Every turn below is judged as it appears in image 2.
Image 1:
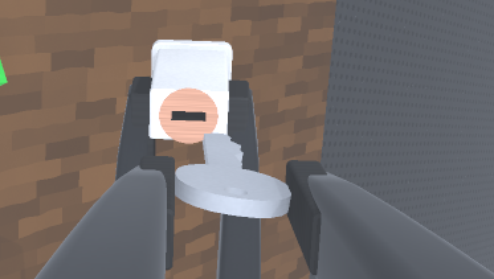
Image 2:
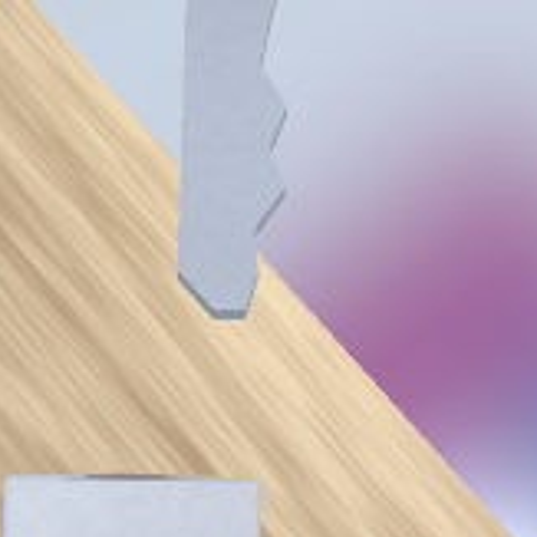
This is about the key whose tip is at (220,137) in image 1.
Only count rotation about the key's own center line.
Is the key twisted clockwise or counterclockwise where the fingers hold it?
Counterclockwise
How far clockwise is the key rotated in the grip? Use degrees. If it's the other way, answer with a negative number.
-7
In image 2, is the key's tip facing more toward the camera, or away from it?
Toward
